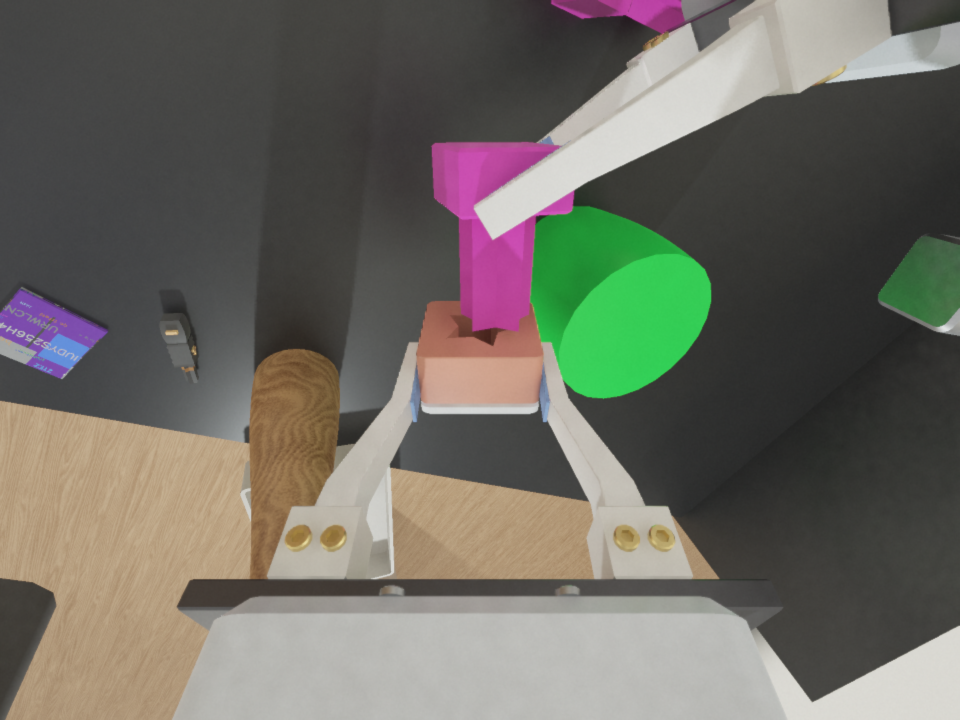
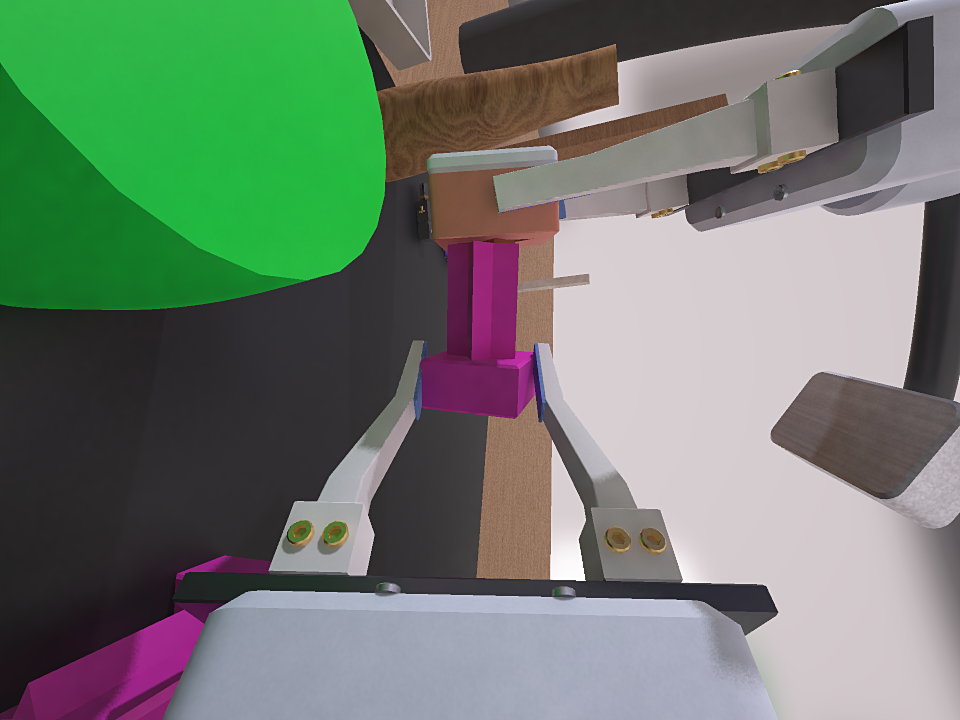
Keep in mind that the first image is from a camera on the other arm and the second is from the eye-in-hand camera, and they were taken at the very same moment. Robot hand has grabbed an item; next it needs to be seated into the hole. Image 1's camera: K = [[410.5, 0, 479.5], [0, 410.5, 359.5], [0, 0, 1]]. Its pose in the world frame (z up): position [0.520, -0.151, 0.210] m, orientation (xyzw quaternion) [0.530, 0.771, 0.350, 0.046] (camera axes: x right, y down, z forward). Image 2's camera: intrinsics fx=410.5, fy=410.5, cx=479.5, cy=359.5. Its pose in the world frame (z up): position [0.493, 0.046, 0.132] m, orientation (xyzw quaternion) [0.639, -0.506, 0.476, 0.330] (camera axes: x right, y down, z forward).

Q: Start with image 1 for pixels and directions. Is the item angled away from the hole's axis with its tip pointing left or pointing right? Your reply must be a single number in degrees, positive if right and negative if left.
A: 0
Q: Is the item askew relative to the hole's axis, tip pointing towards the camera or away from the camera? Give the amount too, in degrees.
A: 5 degrees towards
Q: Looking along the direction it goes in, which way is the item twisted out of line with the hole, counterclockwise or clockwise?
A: It's twisted 17° counterclockwise out of line.
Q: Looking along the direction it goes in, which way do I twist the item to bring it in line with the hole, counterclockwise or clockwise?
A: Twist it 17° clockwise.
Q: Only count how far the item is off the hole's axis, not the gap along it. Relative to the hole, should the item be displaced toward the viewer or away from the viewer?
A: Toward the viewer
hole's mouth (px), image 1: (480, 326)
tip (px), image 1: (495, 318)
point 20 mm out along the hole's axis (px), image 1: (480, 274)
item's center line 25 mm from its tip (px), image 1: (496, 251)
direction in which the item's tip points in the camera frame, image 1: [-0.01, 0.87, 0.50]
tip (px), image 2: (486, 245)
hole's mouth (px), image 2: (494, 242)
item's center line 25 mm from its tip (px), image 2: (484, 316)
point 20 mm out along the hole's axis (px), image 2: (497, 297)
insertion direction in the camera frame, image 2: [-0.06, -0.98, -0.17]
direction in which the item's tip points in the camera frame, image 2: [0.02, -0.99, -0.17]
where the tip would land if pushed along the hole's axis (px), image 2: (485, 241)
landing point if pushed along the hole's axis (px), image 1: (494, 321)
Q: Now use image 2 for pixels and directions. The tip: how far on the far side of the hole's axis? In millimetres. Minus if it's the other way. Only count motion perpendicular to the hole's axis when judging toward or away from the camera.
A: -5.6
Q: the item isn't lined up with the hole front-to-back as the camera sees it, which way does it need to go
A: back, away from the camera
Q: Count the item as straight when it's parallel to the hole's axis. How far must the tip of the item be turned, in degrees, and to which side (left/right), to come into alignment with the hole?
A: 5 degrees, left
